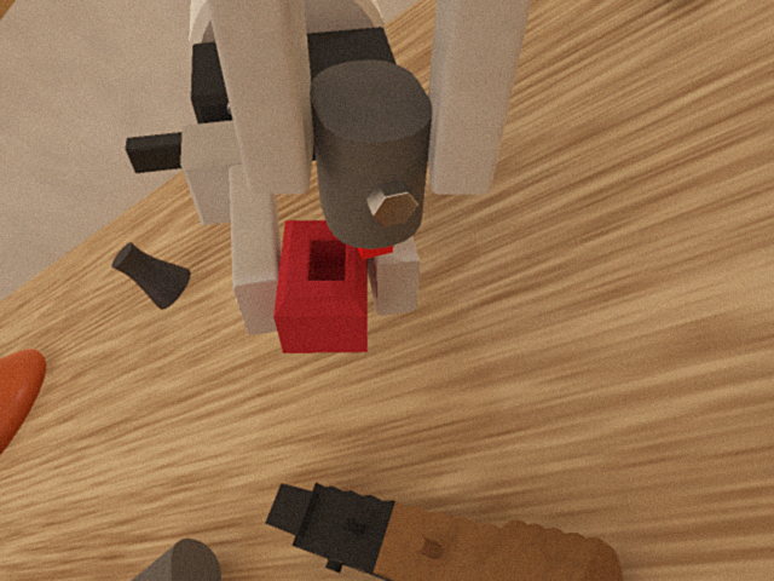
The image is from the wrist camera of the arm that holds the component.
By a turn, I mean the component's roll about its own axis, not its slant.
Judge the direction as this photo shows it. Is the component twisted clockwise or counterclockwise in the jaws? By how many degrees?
Counterclockwise, 17°
